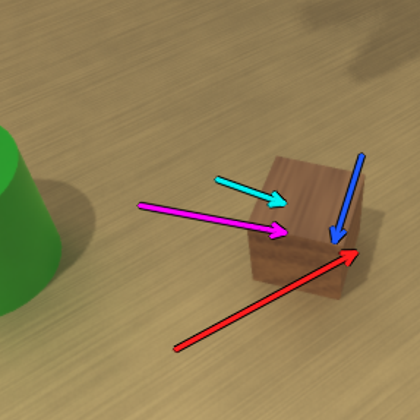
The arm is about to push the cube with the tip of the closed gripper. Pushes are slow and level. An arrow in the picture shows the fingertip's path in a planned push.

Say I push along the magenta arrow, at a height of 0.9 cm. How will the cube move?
It slides along with almost no turn.
